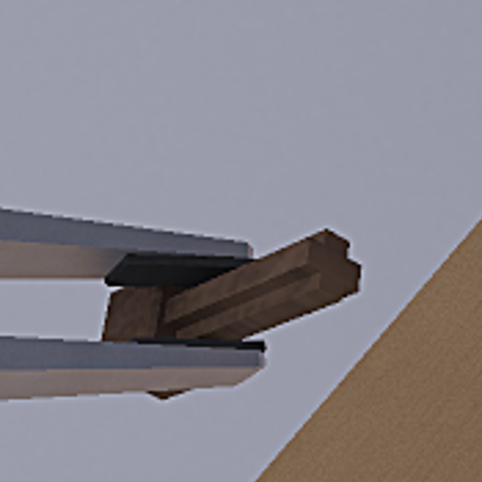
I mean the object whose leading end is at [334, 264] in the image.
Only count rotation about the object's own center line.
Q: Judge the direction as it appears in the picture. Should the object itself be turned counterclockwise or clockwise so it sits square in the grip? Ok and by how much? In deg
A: counterclockwise, 17°

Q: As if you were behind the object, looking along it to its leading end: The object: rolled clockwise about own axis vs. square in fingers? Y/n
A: no

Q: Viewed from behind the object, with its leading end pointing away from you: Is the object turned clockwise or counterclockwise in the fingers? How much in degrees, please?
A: counterclockwise, 17°

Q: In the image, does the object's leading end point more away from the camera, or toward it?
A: toward

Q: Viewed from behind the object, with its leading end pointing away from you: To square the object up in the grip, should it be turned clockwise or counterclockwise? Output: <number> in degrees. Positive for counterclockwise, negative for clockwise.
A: -17
